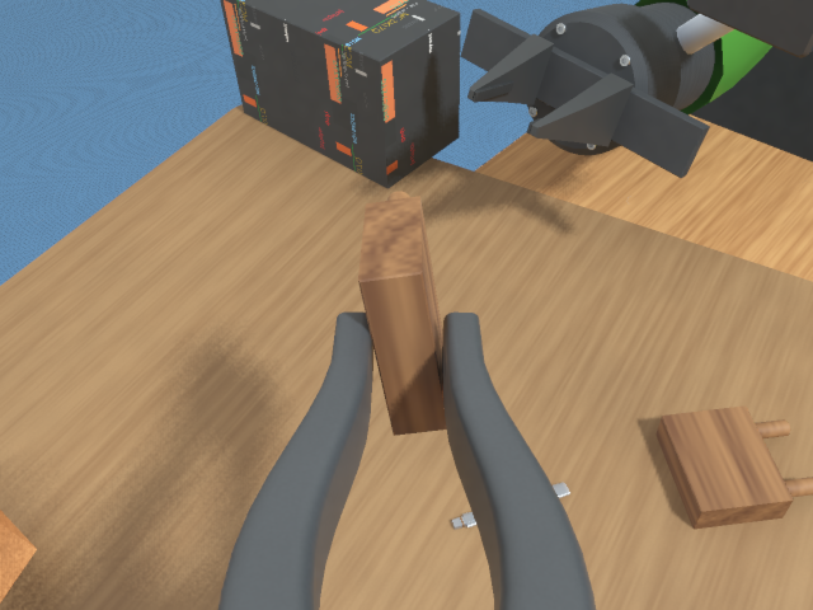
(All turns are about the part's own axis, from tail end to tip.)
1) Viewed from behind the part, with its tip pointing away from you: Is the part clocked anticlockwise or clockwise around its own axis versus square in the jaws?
Anticlockwise
